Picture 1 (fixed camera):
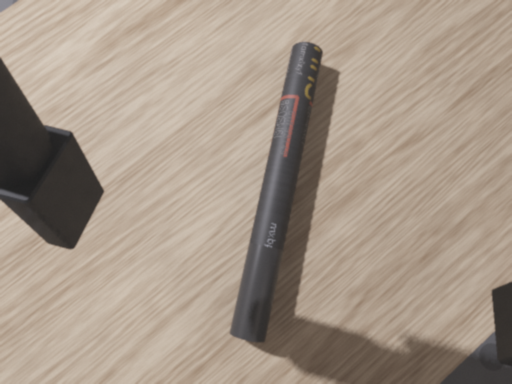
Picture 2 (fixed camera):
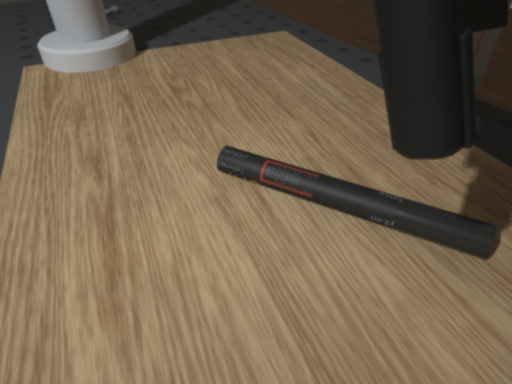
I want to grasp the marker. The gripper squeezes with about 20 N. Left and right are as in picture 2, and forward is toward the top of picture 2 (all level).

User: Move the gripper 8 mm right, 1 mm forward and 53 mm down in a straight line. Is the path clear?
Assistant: Yes
